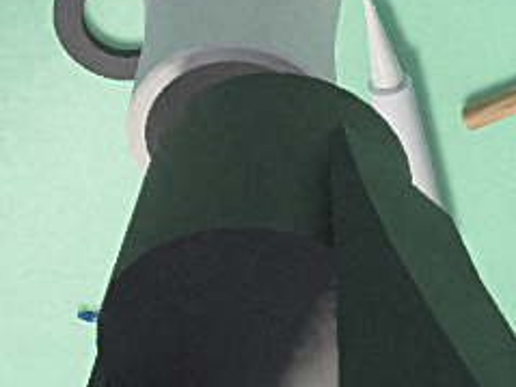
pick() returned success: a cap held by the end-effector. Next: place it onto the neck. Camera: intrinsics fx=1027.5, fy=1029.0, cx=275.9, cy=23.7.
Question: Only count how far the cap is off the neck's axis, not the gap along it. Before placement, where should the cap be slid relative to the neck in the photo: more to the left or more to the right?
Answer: It should be slid more to the left.
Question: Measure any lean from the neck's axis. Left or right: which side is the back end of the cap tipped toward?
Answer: Left
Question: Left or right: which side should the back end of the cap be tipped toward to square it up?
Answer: Right
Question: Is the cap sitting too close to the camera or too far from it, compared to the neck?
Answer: Too far
